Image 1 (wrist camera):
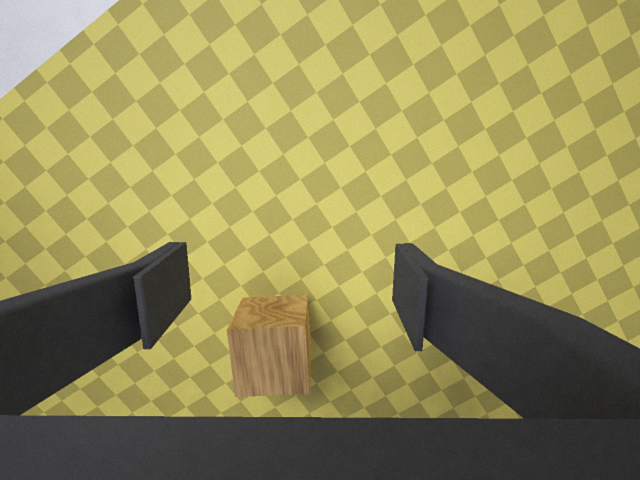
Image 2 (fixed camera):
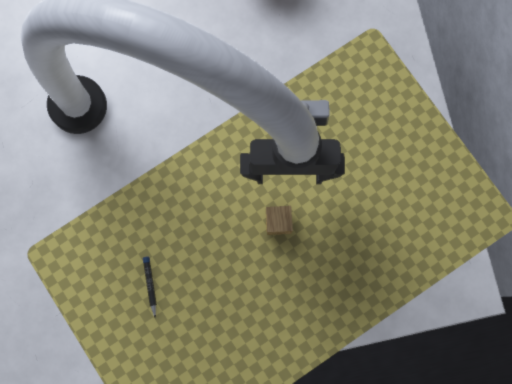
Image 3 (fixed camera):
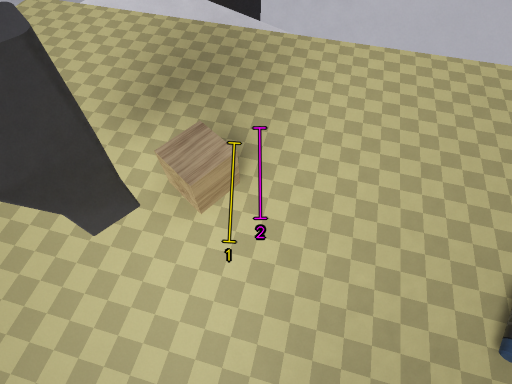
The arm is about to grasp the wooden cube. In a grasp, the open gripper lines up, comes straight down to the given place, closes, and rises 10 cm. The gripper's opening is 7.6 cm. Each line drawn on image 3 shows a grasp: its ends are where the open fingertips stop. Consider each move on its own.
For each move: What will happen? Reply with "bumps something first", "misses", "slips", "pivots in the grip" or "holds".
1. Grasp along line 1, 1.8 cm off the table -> slips
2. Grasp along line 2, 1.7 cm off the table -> misses
